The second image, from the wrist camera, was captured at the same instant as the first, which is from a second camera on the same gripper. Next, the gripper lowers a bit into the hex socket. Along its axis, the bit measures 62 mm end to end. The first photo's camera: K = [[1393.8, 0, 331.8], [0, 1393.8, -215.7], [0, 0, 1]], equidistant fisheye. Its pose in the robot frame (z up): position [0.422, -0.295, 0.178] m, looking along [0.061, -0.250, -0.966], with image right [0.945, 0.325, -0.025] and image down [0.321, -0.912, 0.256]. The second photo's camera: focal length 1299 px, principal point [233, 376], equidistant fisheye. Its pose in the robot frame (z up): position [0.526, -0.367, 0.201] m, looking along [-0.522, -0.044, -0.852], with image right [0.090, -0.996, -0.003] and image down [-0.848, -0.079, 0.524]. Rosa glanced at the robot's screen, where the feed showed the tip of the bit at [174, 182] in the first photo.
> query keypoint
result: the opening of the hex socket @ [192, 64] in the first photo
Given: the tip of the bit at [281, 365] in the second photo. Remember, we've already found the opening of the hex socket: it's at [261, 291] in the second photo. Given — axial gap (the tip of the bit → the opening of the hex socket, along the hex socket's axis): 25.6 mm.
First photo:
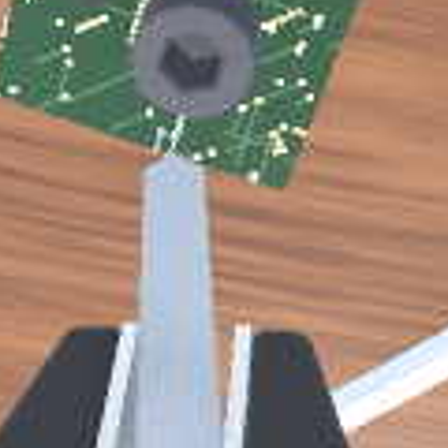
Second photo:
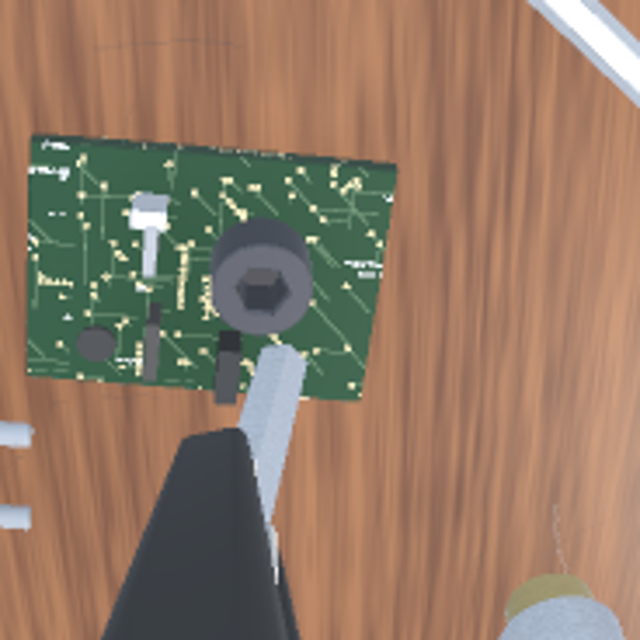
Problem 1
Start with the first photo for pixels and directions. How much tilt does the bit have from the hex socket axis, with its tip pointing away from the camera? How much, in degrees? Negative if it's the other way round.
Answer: 8
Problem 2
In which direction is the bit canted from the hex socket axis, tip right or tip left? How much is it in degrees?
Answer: 6° left
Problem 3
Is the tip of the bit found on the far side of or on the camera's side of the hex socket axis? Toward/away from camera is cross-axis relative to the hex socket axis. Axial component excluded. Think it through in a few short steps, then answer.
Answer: The first photo: tip at [174, 182], hex socket at [192, 64]
The second photo: tip at [281, 365], hex socket at [261, 291]
Let g be the gap along the axis, d the offset away from the first photo's camera, and s the offset to the right in the first photo
s ≈ 1.5 mm
In the first photo it looks 13.9 mm out along the axis: 0.46 g + 0.89 d - 0.01 s = 13.9
In the second photo it looks 2.5 mm across the axis (right is positive): 1.0 d + 0.06 s = 2.5
Solving: g = 25.6 mm, d = 2.4 mm
=> far side
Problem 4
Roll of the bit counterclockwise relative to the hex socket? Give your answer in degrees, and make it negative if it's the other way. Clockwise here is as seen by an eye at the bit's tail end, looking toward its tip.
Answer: 19
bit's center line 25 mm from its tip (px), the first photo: [176, 284]
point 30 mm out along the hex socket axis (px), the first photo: [161, 181]
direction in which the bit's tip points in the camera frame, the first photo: [-0.11, -0.14, 0.98]
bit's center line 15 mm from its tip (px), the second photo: [268, 412]
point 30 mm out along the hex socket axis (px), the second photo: [264, 390]
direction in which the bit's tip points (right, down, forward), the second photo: [0.15, -0.43, 0.89]
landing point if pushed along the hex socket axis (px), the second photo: [276, 283]
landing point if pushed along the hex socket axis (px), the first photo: [199, 82]
